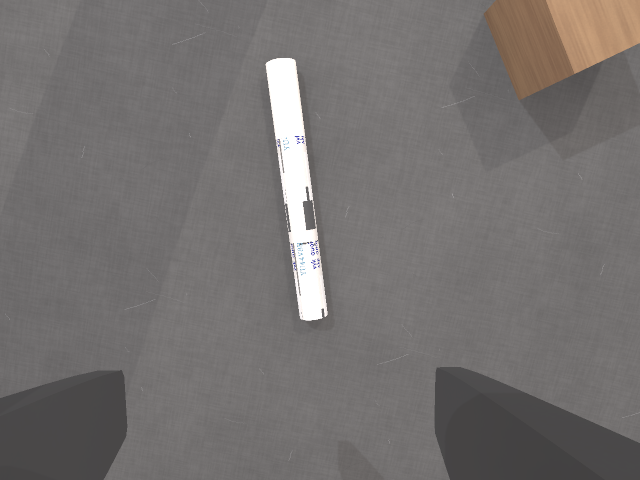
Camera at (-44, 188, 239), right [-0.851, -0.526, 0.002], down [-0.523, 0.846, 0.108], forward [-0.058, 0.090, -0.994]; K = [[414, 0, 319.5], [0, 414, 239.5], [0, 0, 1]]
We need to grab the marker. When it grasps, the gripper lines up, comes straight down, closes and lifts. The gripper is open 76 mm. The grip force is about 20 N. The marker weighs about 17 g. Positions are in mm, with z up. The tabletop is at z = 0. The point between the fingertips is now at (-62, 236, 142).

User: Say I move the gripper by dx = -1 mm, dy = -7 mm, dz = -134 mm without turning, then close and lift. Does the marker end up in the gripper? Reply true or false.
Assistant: true

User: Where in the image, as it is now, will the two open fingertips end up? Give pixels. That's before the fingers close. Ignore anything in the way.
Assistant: (243, 275) and (378, 274)

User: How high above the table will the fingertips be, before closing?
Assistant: 8 mm
